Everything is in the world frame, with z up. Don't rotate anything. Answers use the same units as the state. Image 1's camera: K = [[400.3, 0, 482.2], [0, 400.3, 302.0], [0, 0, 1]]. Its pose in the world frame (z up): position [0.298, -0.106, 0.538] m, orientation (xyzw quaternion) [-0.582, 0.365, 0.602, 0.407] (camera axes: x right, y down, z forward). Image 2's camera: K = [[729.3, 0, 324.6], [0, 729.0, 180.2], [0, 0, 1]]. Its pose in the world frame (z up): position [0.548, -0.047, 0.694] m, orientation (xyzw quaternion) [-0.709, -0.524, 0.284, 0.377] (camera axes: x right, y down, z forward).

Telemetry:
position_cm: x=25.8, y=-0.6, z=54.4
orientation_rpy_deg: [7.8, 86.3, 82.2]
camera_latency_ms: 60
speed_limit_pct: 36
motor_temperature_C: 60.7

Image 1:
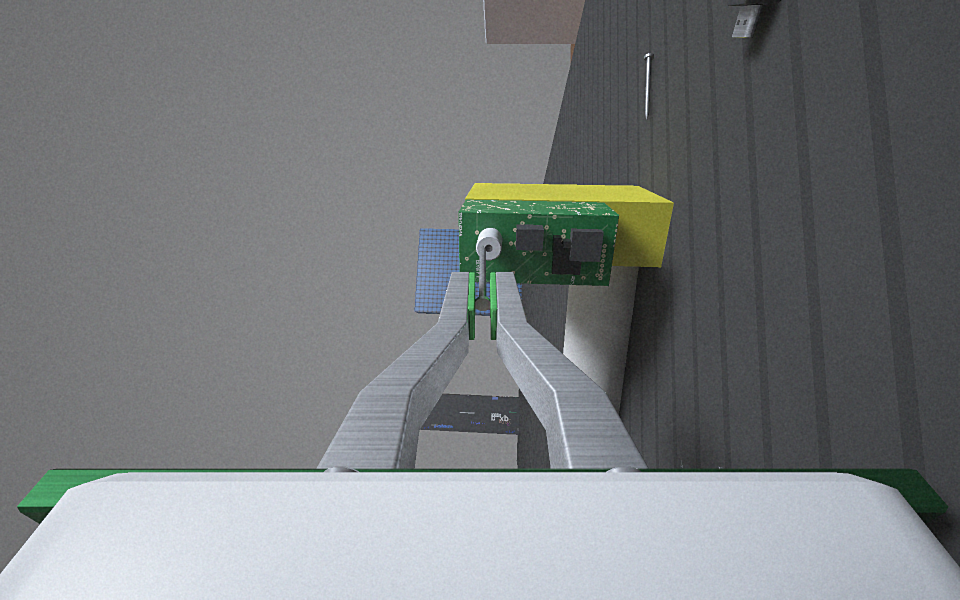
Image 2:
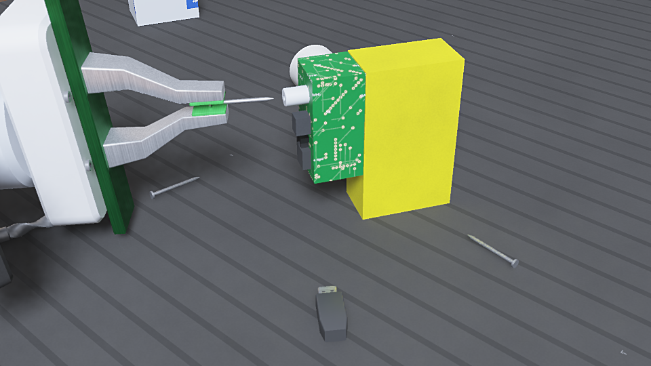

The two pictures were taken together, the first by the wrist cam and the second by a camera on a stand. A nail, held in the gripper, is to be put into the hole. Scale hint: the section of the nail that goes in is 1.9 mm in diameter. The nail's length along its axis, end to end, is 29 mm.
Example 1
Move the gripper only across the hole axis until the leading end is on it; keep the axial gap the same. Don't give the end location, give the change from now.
x=-0.2, y=0.0, z=-0.2
